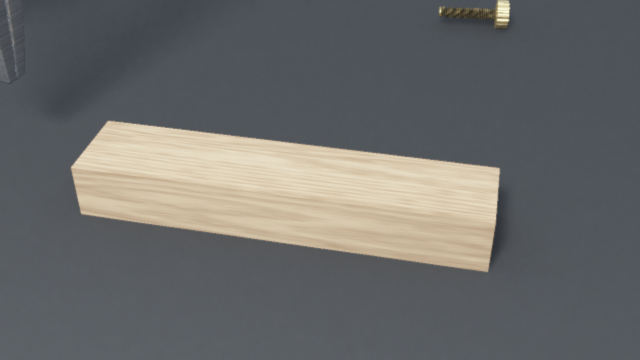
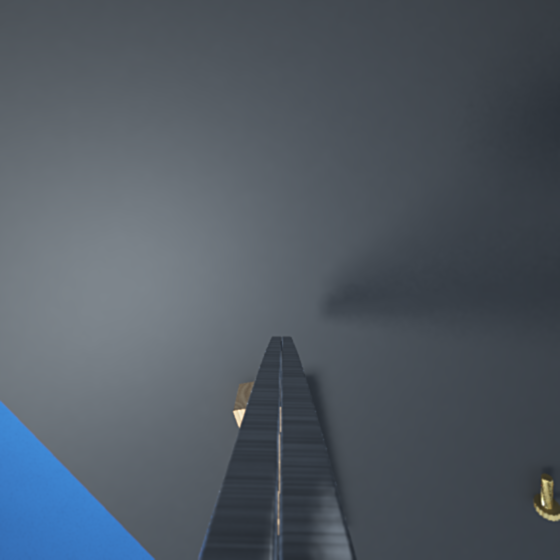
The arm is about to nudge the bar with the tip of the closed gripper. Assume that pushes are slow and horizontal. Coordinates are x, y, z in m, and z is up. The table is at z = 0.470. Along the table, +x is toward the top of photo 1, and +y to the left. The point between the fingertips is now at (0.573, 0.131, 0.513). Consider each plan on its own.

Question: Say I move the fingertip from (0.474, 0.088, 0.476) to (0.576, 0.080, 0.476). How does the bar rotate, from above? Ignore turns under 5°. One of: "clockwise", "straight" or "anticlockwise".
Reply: clockwise

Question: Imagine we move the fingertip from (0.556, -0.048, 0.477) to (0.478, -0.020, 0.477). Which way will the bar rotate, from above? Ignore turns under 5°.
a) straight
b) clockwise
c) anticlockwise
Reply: b

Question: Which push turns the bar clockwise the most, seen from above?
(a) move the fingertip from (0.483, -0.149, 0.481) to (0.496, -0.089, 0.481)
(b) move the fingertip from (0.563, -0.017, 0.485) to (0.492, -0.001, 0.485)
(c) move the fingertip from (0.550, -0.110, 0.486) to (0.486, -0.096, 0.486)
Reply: (c)

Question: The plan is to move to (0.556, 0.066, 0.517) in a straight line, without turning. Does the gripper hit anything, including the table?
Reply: No
